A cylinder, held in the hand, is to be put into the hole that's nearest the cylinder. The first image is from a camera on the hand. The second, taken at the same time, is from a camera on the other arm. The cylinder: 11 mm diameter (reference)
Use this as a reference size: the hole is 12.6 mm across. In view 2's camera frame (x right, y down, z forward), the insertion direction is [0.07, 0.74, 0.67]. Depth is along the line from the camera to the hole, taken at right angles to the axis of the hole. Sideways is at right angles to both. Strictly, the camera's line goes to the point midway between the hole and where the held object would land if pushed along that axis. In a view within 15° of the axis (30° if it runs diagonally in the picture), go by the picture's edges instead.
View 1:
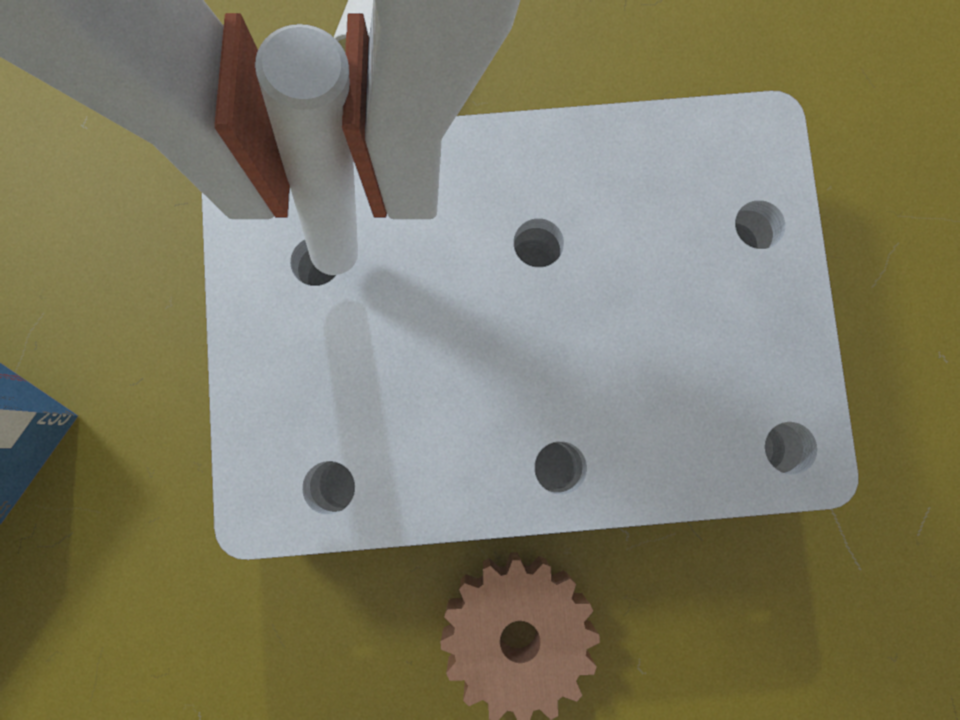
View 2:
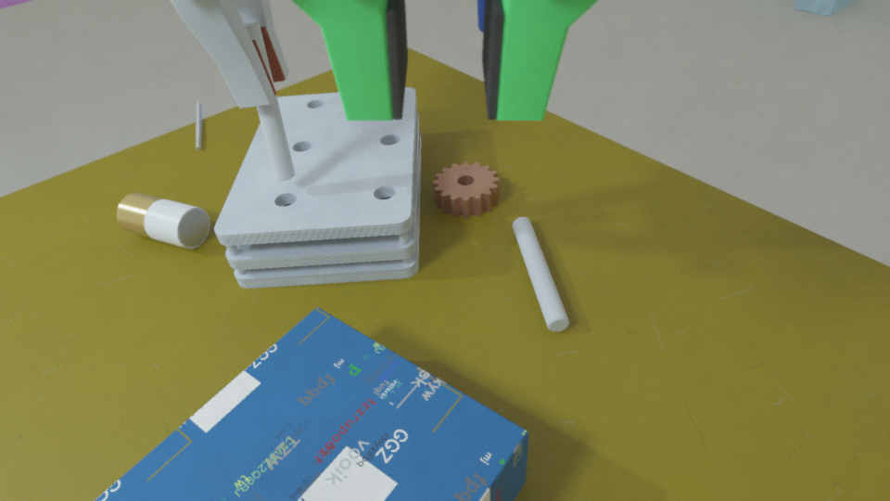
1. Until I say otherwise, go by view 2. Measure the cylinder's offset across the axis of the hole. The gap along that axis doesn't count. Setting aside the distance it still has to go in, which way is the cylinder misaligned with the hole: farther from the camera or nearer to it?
Farther
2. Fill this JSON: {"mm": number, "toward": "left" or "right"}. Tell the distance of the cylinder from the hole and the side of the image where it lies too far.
{"mm": 3.7, "toward": "right"}
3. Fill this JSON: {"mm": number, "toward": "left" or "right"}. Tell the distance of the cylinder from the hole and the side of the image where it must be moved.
{"mm": 3.7, "toward": "left"}
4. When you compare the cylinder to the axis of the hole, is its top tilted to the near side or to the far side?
Far side
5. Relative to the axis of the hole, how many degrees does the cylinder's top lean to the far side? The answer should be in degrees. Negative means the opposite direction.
+8.3
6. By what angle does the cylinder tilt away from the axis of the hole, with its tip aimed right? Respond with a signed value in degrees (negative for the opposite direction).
-3.2
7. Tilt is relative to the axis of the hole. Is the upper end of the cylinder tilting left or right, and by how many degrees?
Right, 3.2 degrees
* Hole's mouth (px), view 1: (315, 261)
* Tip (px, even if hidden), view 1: (334, 252)
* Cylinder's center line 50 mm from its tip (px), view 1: (319, 166)
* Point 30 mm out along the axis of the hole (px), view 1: (281, 223)
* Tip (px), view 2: (285, 176)
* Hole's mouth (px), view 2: (285, 199)
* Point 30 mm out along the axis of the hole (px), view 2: (270, 153)
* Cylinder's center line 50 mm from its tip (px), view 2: (263, 87)
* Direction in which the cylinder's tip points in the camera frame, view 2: [0.07, 0.83, 0.55]
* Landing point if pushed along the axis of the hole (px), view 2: (290, 192)
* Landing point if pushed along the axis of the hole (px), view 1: (342, 264)
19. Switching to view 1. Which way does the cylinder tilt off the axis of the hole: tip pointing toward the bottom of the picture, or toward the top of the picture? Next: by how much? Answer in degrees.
Down, 0.7 degrees
